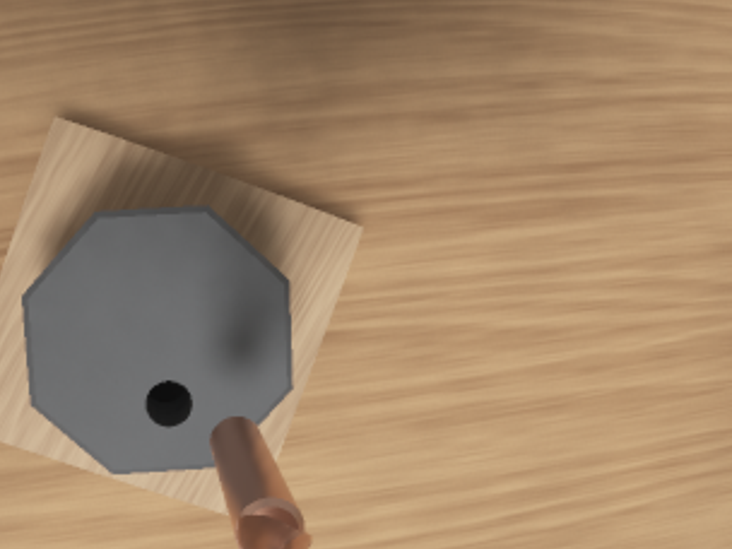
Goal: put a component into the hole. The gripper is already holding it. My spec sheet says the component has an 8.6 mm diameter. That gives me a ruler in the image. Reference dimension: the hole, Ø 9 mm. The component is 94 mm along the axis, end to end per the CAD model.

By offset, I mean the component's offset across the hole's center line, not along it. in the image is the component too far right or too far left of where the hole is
too far right

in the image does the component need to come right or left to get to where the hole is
left

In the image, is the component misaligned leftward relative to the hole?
No

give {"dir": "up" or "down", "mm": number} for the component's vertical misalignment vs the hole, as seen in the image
{"dir": "down", "mm": 0.8}

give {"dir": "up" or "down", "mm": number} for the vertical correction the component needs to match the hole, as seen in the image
{"dir": "up", "mm": 0.8}

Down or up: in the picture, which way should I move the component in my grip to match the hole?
up
